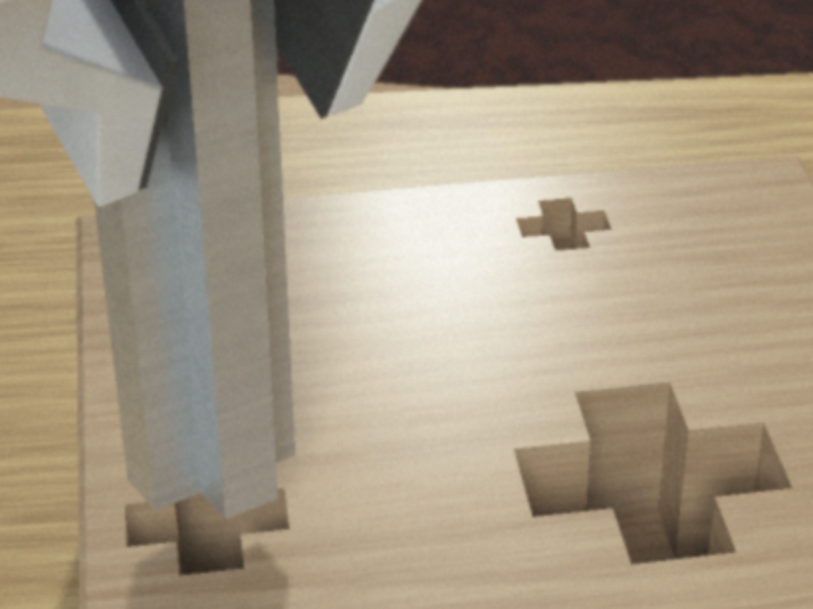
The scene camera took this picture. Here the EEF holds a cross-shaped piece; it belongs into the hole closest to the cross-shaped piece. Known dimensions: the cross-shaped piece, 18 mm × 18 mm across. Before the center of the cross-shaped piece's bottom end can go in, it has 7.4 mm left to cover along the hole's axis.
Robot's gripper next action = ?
Swing the cross-shaped piece's upper end 3 degrees toward the camera, pivoting on its lower end. Turn it 26 degrees clockwise, as seen from its upper end. Shift the cross-shaped piece 1 mm left. Then push it straight in.

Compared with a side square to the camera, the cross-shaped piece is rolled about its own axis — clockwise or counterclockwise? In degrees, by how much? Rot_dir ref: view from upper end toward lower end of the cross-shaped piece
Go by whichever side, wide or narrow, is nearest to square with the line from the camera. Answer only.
26 degrees counterclockwise
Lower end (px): (212,467)
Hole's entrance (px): (206,516)
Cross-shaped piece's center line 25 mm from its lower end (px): (196,280)
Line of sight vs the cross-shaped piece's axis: 52 degrees
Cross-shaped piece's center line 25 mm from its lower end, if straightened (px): (190,288)
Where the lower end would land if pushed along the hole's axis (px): (218,514)
